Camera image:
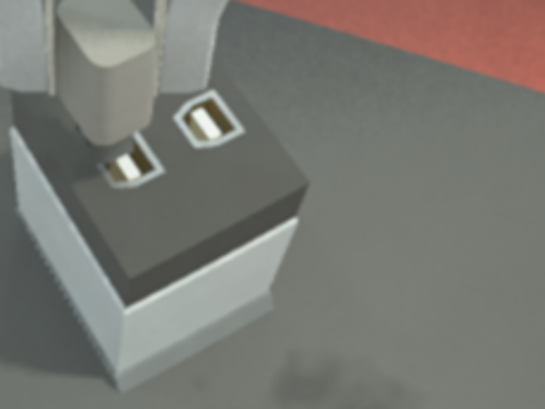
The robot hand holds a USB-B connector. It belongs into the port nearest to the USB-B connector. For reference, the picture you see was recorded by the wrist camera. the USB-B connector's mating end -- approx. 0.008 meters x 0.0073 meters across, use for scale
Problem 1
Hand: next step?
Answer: Move the USB-B connector 4 mm right. Then slide it straight in.
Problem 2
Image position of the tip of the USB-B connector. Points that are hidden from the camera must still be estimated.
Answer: (102, 144)
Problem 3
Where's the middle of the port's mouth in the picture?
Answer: (125, 160)
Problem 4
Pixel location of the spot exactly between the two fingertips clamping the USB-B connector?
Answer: (102, 83)
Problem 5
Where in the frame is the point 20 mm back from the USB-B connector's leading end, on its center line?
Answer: (104, 74)
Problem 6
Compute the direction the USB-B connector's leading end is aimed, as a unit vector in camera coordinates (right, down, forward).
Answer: [0.00, 0.60, 0.80]
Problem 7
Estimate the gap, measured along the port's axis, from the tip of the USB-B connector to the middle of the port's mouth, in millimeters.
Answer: 6
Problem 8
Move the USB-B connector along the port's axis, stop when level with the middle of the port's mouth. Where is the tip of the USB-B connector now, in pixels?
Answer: (101, 161)
